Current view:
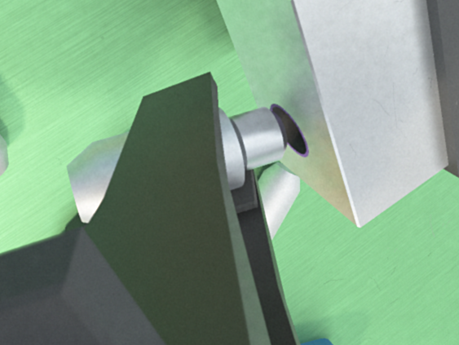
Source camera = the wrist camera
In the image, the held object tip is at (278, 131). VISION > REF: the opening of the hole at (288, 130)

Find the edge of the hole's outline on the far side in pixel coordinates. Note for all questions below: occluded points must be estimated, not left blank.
(281, 134)

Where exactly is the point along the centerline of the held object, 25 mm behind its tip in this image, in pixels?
(186, 159)

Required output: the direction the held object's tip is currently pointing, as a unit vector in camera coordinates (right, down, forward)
[0.93, -0.27, 0.24]

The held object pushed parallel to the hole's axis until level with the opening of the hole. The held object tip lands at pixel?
(288, 124)

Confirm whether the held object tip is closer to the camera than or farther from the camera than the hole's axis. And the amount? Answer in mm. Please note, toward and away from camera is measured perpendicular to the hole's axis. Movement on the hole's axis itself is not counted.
2.8 mm closer

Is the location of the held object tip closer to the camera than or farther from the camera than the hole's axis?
closer

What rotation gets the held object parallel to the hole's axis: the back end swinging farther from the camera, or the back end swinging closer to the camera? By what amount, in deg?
5° farther

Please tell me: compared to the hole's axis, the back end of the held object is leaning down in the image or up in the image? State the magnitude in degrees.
15° up
